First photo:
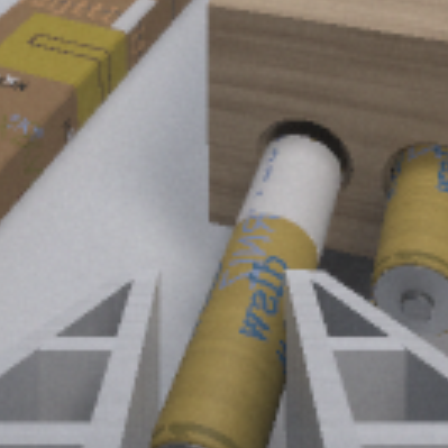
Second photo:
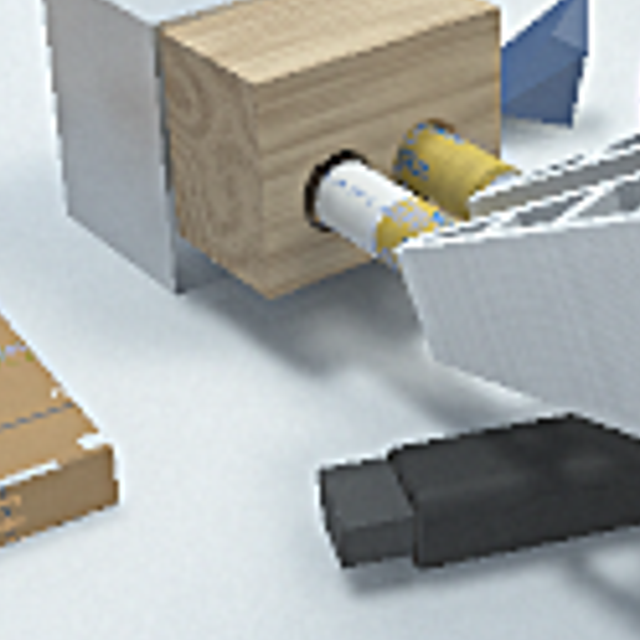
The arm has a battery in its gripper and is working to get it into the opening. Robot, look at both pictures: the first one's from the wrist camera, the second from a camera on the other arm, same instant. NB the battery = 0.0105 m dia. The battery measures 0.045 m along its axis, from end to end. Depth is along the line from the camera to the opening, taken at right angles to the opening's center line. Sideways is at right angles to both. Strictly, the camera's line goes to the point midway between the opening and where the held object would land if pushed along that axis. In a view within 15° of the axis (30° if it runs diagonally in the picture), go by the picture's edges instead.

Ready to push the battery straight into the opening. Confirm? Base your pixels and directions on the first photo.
Yes. It's lined up and straight, so guide it straight in.
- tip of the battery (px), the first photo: [302, 167]
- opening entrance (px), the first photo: [303, 161]
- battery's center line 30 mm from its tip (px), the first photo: [238, 355]
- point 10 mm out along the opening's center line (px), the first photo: [285, 213]
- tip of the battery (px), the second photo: [342, 194]
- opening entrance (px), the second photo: [337, 191]
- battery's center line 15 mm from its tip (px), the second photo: [403, 231]
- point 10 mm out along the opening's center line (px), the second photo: [377, 215]
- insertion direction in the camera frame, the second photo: [-0.61, -0.32, 0.73]
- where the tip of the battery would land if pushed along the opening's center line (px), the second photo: [338, 191]
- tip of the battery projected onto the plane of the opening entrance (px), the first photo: [304, 161]
